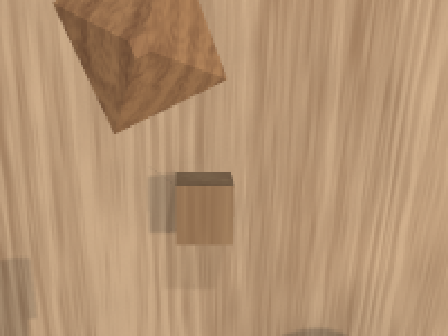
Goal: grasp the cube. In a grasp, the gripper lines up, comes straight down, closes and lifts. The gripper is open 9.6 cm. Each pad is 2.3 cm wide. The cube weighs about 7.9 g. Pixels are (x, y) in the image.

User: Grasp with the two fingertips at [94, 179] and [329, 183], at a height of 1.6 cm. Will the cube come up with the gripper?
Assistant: Yes.
